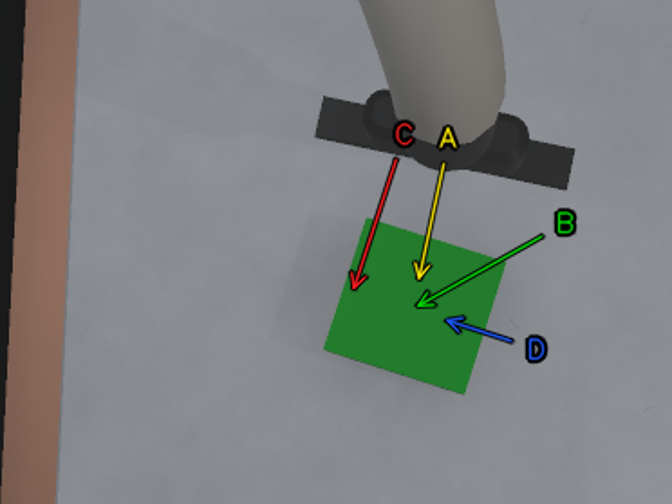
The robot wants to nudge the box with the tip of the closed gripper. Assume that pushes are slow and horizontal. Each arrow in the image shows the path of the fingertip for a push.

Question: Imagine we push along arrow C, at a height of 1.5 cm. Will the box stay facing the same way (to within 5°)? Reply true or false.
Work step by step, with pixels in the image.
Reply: The push goes from (396, 159) to (354, 288).
In the image, it goes mostly down.
The center of mass is at (415, 307).
The push's line passes left of the center of mass.
Pushing down, left of the center of mass, turns it counterclockwise.
Answer: false
